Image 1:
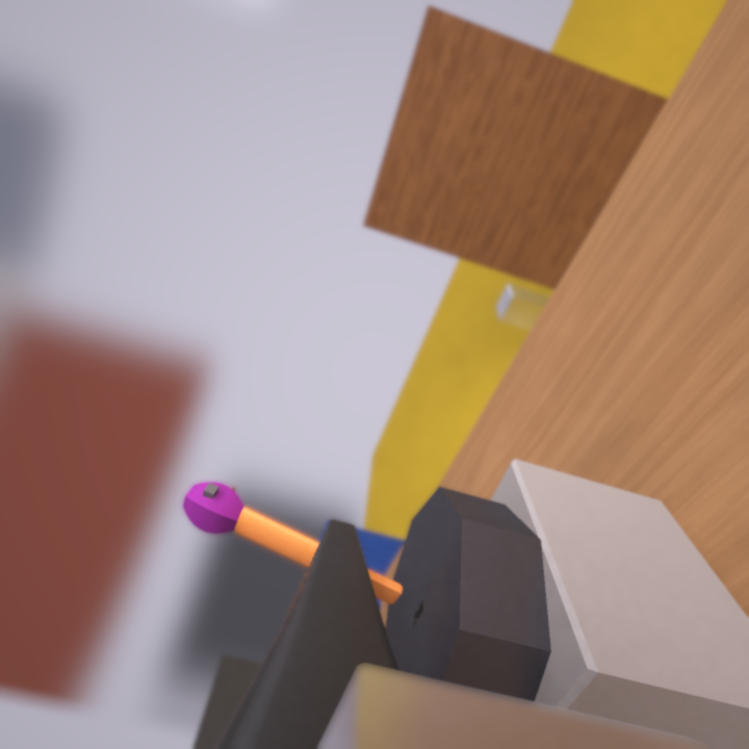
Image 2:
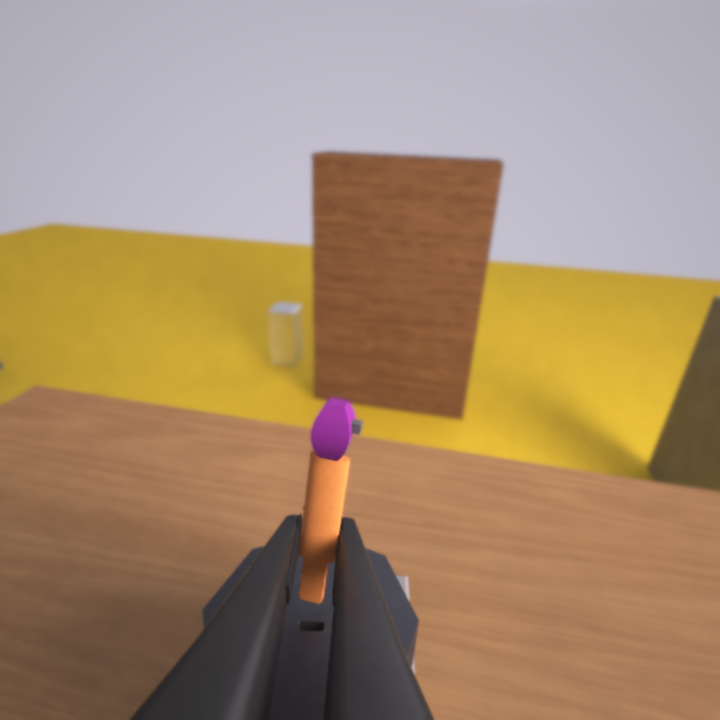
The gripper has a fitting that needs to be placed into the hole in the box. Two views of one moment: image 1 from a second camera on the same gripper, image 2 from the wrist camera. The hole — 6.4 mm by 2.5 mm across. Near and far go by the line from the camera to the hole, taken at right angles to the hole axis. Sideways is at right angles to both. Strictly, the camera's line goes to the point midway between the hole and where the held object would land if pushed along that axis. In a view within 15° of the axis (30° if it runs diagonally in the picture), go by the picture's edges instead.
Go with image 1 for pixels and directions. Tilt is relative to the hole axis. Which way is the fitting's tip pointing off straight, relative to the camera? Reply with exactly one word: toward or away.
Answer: toward

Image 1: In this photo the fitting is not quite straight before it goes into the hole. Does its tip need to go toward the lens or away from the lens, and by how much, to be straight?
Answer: Away from the lens, 2°

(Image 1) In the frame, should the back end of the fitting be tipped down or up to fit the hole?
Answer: down

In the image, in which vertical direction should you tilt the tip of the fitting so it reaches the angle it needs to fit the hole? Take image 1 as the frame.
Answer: Up

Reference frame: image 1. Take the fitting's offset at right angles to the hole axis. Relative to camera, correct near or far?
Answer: Near

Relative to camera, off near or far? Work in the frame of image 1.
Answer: Far

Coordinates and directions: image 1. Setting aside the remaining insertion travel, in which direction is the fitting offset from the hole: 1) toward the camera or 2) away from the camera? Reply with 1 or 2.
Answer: 2

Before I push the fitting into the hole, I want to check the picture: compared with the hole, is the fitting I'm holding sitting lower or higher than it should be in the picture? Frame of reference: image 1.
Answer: higher
